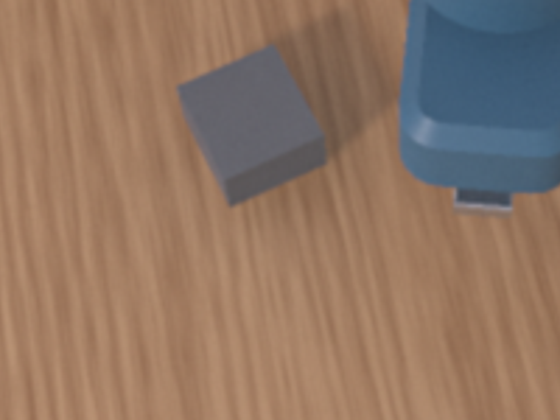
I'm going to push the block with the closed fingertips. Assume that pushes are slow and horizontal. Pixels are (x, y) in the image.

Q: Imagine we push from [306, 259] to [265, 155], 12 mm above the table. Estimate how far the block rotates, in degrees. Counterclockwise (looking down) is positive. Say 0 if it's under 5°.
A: 0
